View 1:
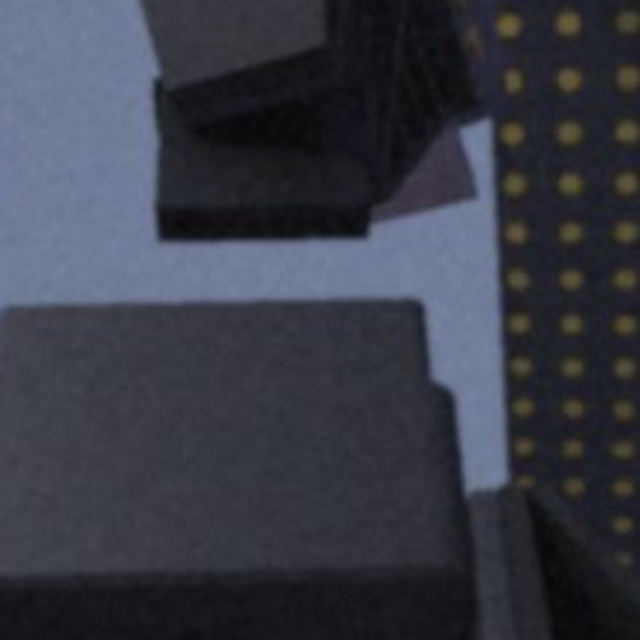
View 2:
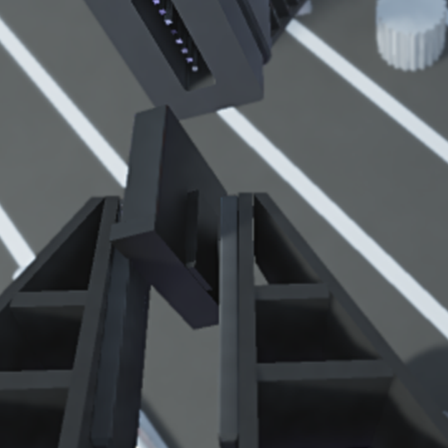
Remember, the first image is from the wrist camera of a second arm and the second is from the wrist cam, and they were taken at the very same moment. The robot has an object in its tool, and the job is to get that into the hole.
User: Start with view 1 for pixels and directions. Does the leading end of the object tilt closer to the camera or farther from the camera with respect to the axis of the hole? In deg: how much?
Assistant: 1° closer
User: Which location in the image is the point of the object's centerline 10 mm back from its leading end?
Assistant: [261, 153]
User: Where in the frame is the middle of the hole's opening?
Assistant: [219, 375]
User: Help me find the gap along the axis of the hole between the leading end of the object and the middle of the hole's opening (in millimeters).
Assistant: 17.9
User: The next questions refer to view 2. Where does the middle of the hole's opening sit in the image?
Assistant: [176, 43]
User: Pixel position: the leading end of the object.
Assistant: [184, 154]
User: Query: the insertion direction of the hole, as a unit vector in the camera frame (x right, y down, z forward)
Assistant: [-0.03, -0.72, 0.69]
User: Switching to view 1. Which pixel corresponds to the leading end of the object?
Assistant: [264, 225]
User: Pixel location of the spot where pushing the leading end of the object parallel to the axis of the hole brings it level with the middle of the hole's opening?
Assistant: [259, 381]
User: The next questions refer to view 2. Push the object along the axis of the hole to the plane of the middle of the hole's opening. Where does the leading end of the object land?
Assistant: [189, 56]
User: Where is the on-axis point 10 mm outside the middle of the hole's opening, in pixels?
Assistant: [172, 95]
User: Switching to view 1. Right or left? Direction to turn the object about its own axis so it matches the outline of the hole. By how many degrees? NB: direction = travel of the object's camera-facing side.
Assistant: 2° left
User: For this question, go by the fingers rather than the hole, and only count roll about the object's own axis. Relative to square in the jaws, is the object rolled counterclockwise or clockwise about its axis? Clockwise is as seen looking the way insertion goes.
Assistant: Counterclockwise
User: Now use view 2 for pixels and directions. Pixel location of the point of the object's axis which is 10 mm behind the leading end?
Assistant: [179, 219]
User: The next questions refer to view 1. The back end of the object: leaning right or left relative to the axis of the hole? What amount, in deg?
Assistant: 2° left
